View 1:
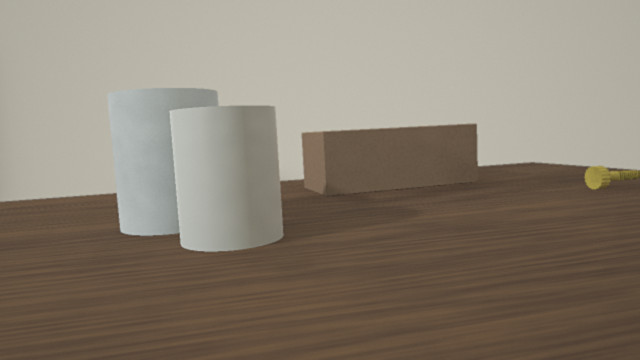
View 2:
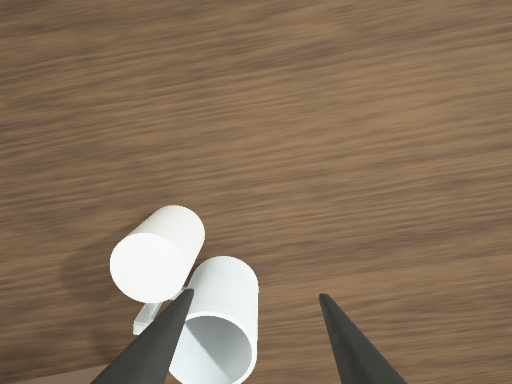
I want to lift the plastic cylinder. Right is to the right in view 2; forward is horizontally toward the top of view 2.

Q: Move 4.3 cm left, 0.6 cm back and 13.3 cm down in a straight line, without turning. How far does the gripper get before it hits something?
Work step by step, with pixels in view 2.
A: Path of the gripper's tip: [256, 294] to [211, 217]
Height above the table: 15.1 cm to 1.8 cm
After 9.4 cm, a finger hits the plastic cylinder at [170, 241].
Answer: About 9.4 cm
